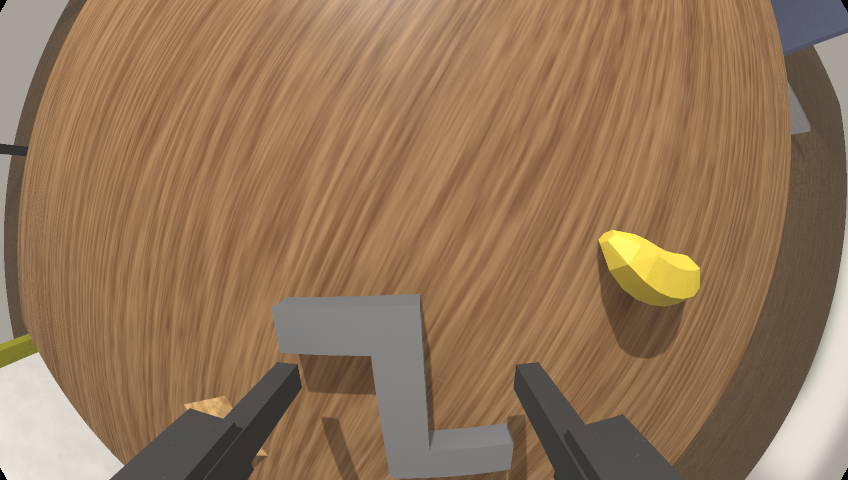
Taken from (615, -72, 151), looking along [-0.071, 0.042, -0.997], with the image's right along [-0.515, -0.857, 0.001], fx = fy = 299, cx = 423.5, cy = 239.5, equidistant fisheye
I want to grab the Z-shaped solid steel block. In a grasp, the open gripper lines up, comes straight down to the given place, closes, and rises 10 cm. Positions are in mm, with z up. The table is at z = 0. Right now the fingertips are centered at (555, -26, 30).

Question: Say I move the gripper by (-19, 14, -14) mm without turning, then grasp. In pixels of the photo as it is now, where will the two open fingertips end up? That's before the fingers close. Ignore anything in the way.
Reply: (312, 398) and (499, 400)

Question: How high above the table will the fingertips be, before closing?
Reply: 16 mm

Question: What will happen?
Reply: It's held firmly, and lifts cleanly.
